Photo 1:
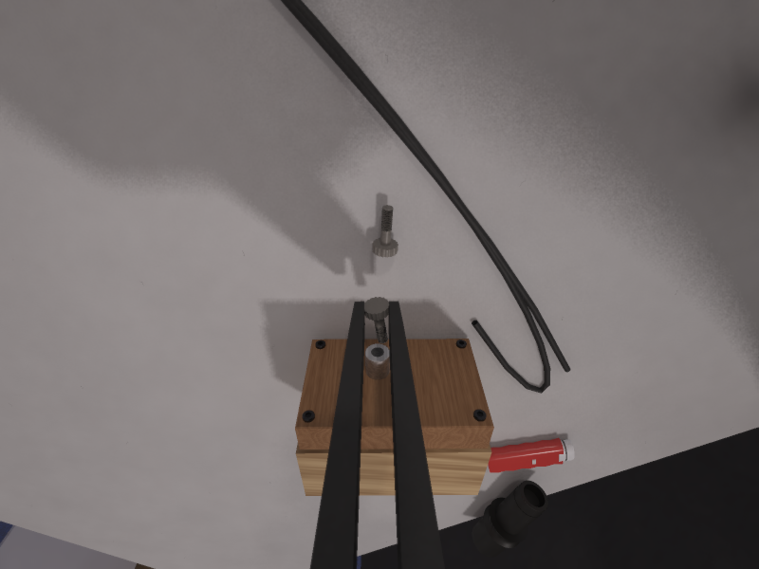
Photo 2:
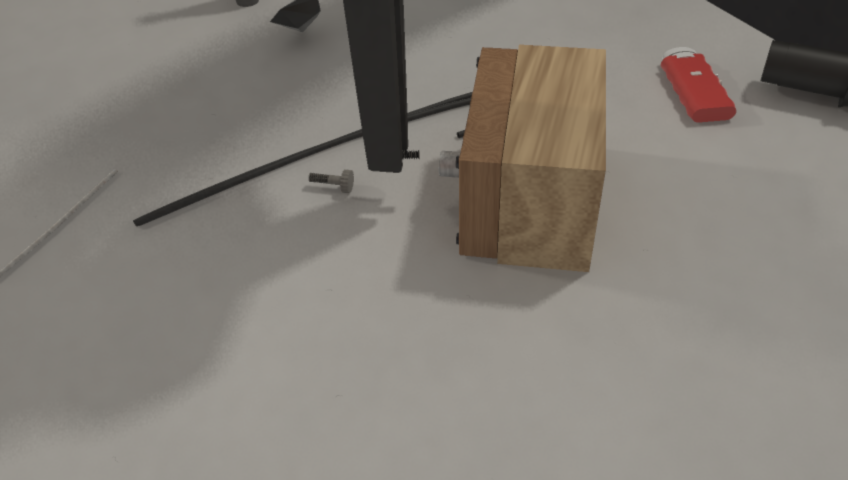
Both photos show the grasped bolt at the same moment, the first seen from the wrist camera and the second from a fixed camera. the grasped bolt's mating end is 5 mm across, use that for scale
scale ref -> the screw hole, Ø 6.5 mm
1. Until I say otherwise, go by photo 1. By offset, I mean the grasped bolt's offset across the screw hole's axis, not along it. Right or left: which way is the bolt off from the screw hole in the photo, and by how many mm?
Right, 3 mm
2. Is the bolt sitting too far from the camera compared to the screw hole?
No
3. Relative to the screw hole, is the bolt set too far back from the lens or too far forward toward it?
Too far forward toward the lens, 2 mm.
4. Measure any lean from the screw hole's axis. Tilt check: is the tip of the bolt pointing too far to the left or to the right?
right
